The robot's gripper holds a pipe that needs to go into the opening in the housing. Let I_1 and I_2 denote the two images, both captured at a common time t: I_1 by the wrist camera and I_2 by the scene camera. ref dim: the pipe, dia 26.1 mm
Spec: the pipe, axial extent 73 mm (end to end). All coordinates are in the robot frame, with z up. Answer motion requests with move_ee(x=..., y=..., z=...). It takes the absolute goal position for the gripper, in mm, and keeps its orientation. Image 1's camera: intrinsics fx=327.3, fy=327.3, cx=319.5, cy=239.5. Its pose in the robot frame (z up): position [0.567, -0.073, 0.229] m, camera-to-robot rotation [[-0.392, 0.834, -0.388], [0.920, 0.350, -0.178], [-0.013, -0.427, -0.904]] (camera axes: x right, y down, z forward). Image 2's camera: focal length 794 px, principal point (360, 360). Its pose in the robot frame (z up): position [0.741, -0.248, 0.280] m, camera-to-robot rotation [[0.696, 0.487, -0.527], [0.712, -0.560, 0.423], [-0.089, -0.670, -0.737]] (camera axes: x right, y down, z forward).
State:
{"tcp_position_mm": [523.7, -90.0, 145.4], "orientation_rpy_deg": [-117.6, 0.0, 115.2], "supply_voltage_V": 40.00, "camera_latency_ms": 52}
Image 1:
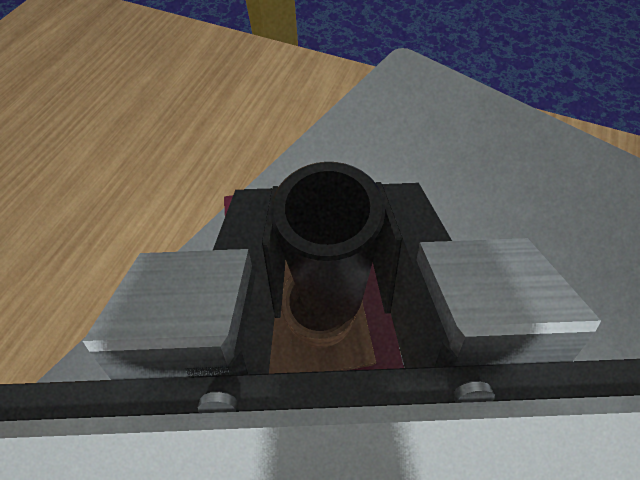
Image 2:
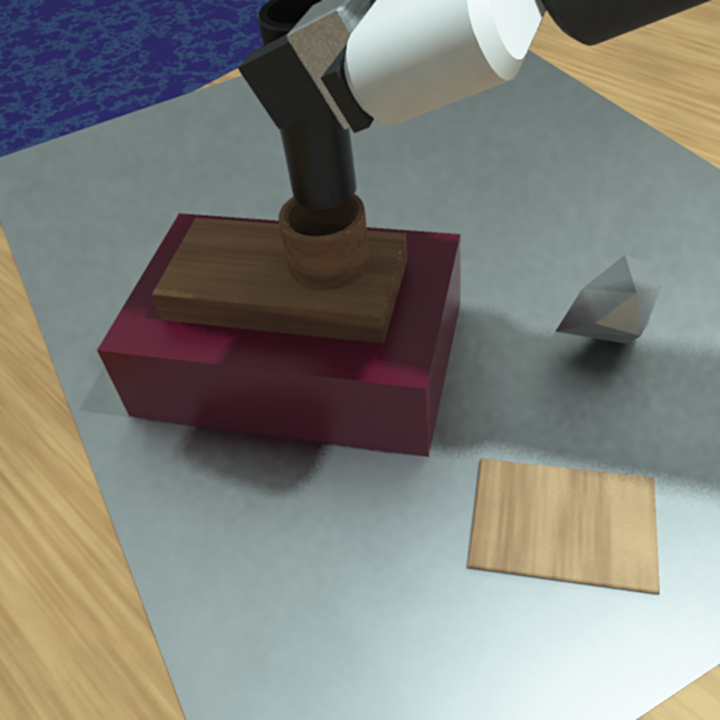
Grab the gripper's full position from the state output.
[523.7, -90.0, 145.4]
